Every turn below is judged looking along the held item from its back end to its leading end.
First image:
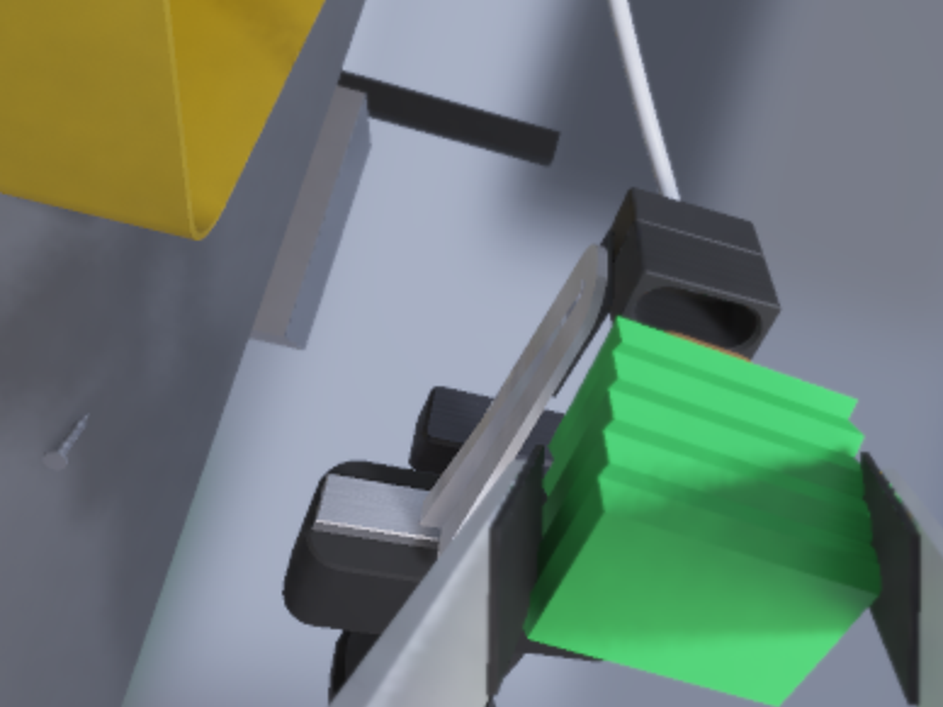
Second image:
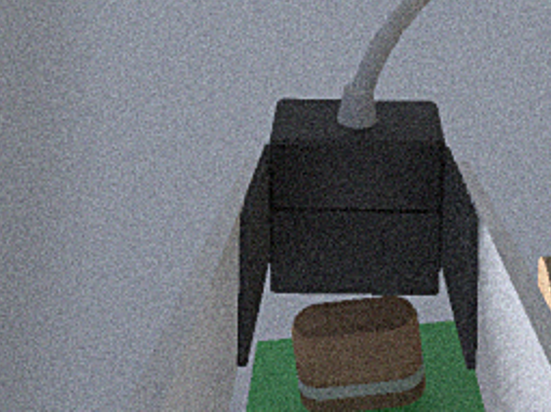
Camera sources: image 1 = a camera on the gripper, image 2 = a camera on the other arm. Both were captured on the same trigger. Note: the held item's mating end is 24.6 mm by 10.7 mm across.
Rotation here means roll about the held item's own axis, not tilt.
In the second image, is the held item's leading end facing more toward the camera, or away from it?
toward

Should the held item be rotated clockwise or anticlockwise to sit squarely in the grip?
anticlockwise

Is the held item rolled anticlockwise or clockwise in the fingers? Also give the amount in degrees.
23 degrees clockwise
